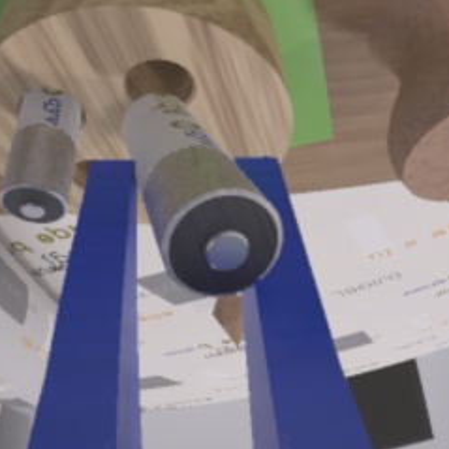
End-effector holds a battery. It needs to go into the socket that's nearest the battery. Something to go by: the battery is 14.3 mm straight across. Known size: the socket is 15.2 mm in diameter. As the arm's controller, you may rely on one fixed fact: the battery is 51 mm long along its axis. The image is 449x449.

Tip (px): (157,127)
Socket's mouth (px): (158,88)
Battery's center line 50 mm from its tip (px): (225,247)
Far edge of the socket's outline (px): (158,112)
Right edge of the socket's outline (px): (193,89)
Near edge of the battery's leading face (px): (154,92)
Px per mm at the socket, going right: 4.6
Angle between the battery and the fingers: 34°
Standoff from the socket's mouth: 11.1 mm
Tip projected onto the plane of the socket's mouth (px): (158,88)

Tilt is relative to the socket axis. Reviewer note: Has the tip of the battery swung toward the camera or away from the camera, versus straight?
The tip has swung 33° away from the camera.

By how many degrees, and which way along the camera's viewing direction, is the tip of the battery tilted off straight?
33° away from the camera
